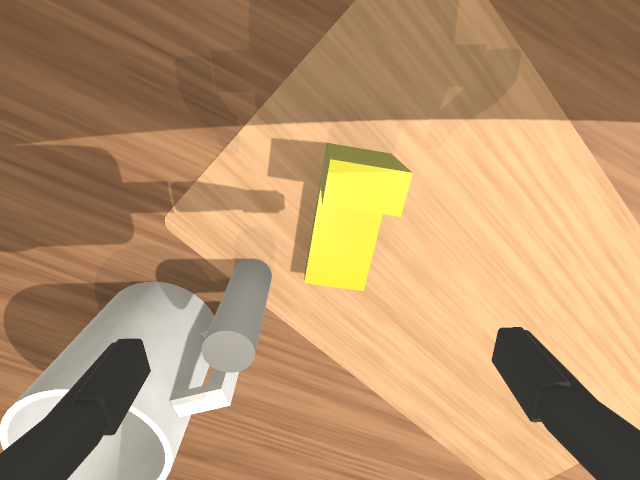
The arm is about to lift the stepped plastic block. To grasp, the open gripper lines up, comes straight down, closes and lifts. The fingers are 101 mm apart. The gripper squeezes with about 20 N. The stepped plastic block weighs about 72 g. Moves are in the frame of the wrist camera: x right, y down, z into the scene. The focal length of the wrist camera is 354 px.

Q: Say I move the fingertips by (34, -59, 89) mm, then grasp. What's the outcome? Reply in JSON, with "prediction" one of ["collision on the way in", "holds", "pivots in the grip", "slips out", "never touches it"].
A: {"prediction": "holds"}

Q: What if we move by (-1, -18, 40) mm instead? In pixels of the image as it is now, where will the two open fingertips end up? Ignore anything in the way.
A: (193, 277) and (441, 270)

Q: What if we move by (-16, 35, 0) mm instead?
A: (91, 475) and (438, 465)
